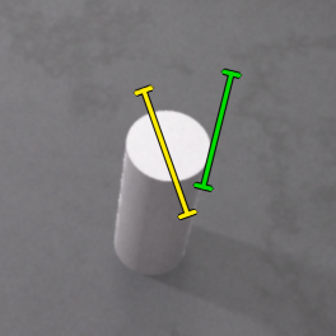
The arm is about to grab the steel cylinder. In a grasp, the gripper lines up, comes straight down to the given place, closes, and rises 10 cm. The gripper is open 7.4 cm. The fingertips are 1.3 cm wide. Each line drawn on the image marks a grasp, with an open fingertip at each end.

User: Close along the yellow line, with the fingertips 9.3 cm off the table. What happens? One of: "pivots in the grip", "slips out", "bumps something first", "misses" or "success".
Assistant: success
